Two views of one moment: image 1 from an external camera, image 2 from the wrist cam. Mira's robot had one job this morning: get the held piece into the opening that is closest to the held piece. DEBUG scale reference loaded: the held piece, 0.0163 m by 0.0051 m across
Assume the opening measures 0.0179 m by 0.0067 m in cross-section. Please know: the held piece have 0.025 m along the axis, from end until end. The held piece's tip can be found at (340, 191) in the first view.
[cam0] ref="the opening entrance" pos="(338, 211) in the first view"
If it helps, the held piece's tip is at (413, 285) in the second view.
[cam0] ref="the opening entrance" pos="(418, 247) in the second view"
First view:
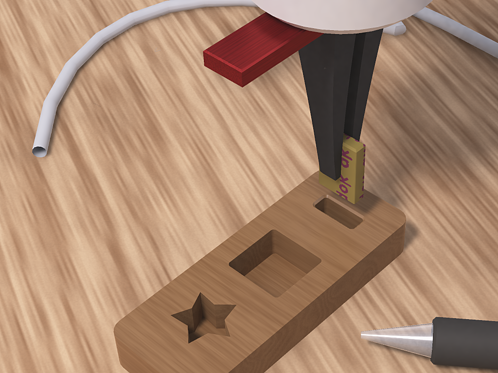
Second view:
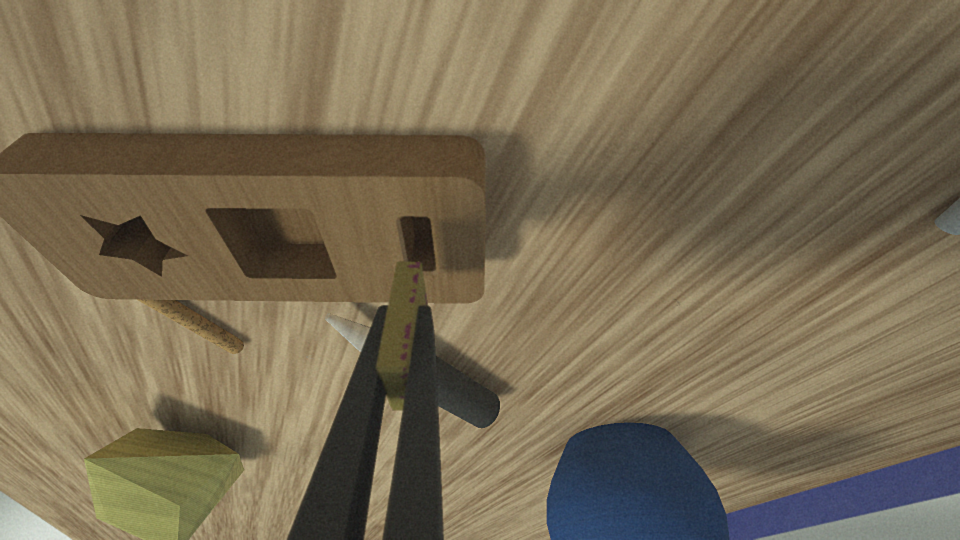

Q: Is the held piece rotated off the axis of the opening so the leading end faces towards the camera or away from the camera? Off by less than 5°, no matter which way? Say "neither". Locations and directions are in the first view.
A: neither

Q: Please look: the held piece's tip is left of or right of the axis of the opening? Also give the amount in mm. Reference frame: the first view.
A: Right, 1 mm

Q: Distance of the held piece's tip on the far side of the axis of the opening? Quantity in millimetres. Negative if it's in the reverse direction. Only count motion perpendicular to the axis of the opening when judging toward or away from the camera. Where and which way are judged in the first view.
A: 0
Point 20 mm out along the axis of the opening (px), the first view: (339, 169)
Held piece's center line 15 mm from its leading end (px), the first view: (341, 158)
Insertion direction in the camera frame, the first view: [0.04, 0.73, 0.68]
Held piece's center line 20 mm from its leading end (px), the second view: (401, 369)
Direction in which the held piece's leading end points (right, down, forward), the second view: [0.02, -0.75, 0.66]
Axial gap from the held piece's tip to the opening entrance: 10 mm
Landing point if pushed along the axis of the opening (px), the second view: (419, 250)
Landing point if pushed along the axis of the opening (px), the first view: (340, 212)
